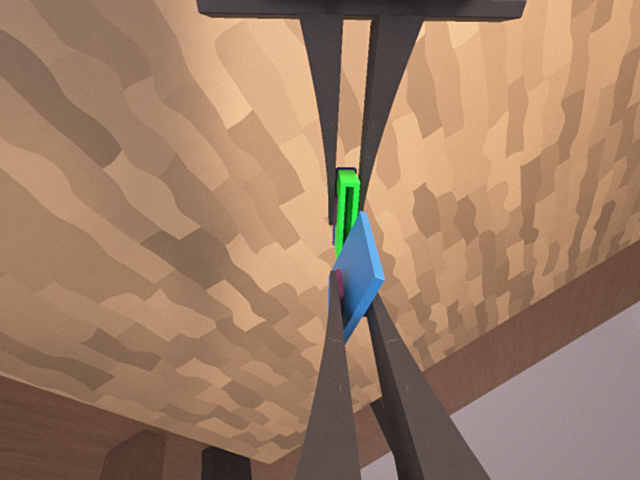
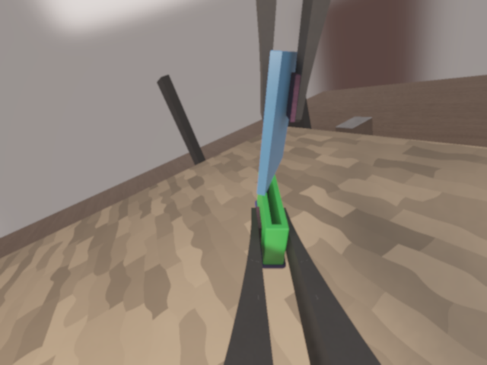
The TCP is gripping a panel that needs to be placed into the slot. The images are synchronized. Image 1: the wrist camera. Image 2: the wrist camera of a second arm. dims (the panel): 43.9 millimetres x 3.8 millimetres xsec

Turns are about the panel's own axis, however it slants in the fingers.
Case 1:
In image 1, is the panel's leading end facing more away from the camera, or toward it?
Away
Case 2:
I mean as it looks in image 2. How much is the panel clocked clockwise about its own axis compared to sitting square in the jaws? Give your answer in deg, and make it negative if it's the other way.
20
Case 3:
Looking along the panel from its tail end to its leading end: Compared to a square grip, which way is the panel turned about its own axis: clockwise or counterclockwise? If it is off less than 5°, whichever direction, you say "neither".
Clockwise
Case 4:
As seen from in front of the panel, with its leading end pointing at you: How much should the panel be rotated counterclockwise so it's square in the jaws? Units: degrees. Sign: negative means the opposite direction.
-20
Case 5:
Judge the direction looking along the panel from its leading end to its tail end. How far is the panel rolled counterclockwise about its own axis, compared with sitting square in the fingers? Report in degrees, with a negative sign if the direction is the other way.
20
